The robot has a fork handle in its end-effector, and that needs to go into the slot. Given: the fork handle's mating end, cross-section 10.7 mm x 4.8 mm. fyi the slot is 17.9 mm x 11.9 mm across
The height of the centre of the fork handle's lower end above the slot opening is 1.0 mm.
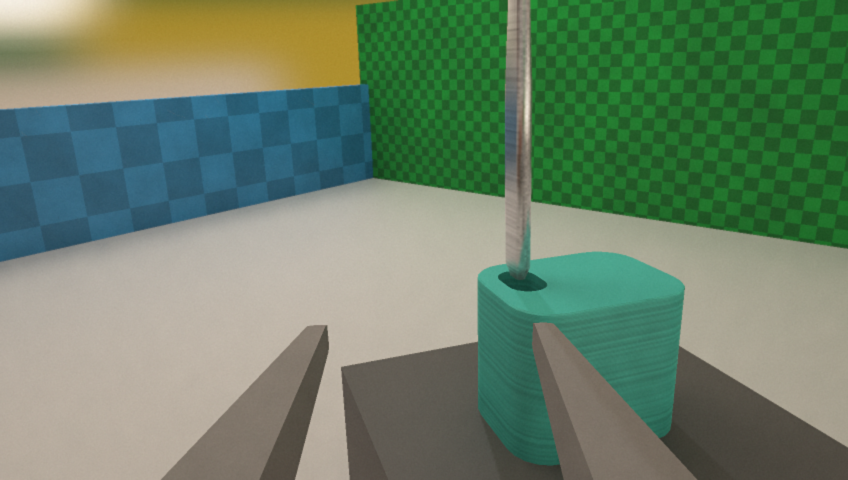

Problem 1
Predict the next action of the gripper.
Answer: It's lined up and straight, so push it straight in.
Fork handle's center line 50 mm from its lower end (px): (518, 107)
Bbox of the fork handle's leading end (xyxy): [510, 272, 524, 279]
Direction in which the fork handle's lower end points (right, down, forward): [0.04, 0.96, 0.28]
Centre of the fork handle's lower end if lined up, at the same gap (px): (522, 277)
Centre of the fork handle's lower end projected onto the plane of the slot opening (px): (517, 279)
